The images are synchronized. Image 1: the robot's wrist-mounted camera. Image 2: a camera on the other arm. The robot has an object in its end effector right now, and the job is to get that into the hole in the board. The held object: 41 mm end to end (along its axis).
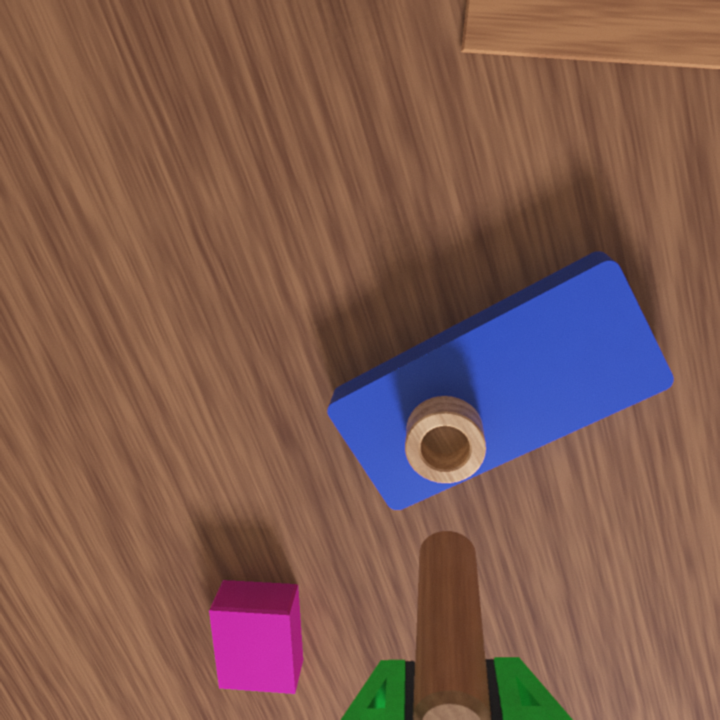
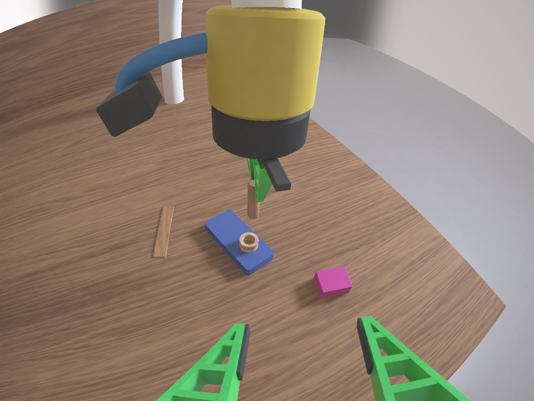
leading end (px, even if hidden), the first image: [447, 550]
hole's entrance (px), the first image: [445, 448]
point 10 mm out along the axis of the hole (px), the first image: [445, 468]
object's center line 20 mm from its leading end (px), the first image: [449, 622]
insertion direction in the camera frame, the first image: [0.11, -0.35, 0.93]
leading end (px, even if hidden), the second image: [253, 215]
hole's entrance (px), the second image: [248, 239]
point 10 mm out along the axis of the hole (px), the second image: [249, 233]
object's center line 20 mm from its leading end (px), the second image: [253, 200]
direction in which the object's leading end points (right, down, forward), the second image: [-0.06, 0.72, 0.69]
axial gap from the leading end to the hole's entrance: 36.5 mm
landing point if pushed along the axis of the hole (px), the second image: [252, 239]
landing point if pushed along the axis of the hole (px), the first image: [445, 461]
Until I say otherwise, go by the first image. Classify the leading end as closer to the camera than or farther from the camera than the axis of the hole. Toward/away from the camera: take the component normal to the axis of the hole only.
farther
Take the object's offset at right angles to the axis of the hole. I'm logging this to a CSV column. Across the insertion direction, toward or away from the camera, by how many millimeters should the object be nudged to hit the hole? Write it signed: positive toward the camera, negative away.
3.5
